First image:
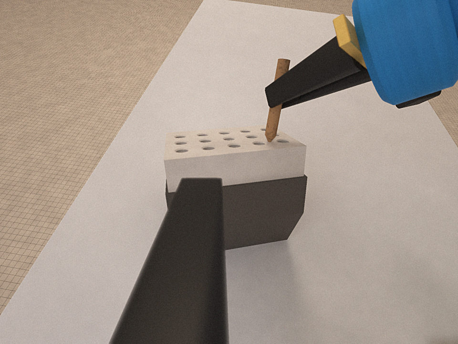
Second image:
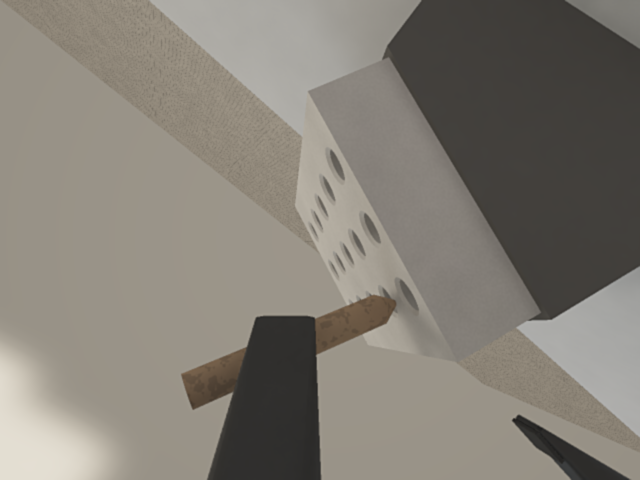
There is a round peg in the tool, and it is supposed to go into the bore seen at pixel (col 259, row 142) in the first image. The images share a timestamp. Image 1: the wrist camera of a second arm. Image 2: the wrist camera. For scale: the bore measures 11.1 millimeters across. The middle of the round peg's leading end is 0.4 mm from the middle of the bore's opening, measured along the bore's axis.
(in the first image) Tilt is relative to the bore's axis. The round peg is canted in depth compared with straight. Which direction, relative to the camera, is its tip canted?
Toward the camera
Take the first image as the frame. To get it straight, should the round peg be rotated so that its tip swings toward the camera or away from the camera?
Away from the camera
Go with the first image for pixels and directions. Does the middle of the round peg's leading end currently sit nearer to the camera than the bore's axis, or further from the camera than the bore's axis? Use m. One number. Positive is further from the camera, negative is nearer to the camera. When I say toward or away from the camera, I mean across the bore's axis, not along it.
0.002
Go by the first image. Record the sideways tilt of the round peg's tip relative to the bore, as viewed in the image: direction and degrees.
Left, 8°
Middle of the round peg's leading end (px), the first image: (269, 142)
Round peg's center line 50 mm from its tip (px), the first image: (279, 86)
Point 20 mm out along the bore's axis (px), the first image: (259, 121)
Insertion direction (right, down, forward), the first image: [0.03, 0.92, 0.40]
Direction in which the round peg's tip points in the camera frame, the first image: [-0.14, 0.95, 0.27]
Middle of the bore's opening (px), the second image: (387, 301)
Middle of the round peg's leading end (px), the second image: (394, 302)
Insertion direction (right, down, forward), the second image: [0.88, -0.44, 0.19]
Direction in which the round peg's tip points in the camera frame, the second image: [0.89, -0.30, 0.35]
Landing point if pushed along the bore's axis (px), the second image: (395, 302)
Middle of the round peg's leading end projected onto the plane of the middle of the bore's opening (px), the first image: (269, 142)
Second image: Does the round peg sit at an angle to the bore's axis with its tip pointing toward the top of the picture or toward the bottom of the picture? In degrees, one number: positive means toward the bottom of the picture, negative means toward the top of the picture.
5
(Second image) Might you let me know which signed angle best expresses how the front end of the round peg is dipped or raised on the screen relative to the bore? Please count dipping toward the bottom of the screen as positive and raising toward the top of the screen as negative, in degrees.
+5°
